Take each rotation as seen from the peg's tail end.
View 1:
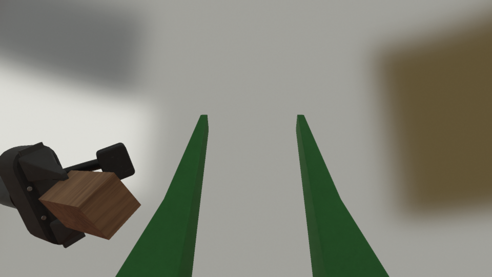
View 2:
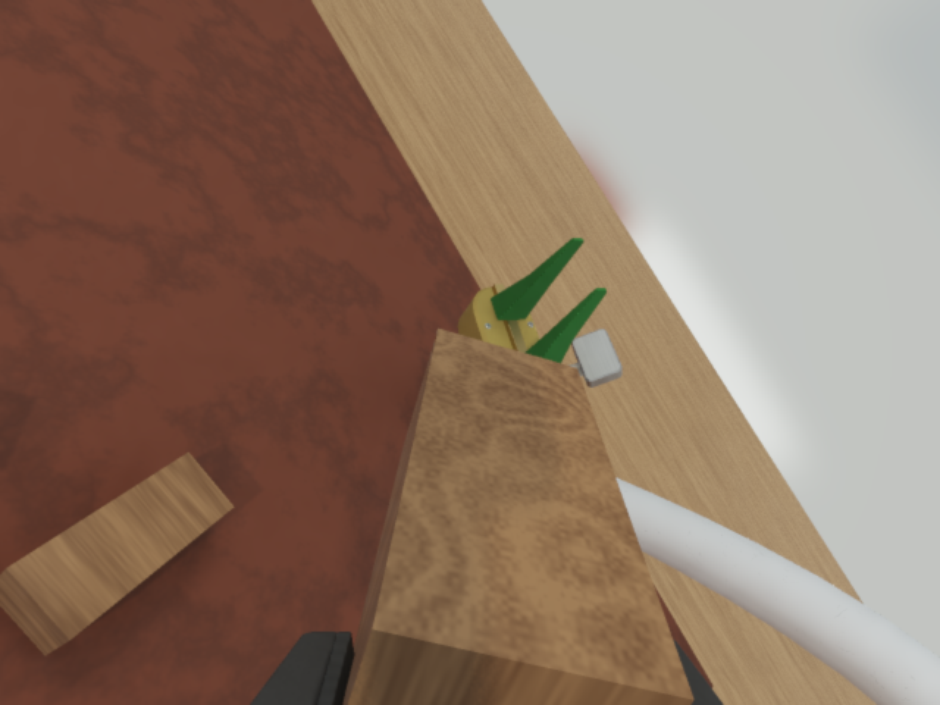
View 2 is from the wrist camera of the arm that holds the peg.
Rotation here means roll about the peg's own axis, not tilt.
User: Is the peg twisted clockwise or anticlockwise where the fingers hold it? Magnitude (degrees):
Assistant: Clockwise, 17.0°
